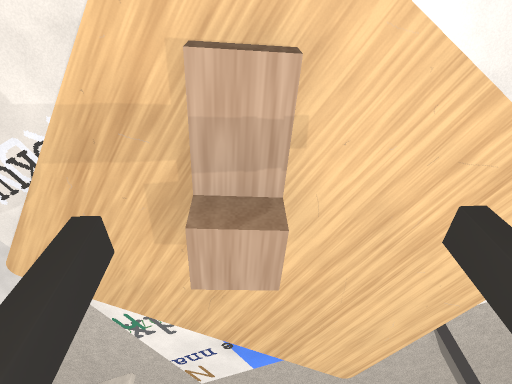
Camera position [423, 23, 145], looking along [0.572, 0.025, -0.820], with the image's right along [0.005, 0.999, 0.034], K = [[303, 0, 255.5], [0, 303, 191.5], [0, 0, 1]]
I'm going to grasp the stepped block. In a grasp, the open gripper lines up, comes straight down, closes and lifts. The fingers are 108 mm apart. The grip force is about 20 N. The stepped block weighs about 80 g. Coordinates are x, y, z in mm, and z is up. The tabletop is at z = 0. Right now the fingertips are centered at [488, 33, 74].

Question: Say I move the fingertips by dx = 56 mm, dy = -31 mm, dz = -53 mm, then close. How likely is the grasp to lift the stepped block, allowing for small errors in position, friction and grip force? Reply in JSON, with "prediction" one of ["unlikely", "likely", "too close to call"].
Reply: {"prediction": "likely"}

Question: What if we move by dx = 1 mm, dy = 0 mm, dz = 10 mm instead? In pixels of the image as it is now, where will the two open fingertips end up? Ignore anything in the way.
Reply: [95, 263] and [468, 251]

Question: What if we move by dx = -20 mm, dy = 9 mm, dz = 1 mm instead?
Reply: [121, 184] and [510, 174]
